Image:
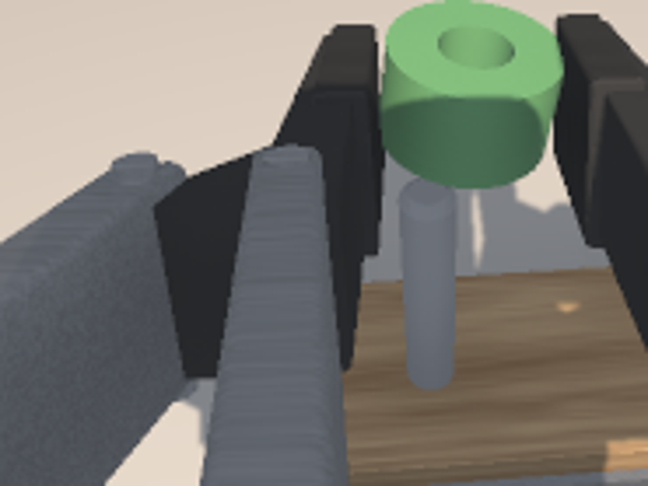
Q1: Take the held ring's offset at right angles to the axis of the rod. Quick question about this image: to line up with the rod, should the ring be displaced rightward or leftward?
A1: It should be displaced leftward.
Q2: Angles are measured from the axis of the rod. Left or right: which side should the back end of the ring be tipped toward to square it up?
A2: Left
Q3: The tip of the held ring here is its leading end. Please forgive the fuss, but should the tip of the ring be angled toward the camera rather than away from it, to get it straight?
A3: No
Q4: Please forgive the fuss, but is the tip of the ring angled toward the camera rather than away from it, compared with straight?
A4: Yes
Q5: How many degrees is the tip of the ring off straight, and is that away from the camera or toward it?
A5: 6°, toward the camera
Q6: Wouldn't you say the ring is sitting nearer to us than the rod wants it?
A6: Yes
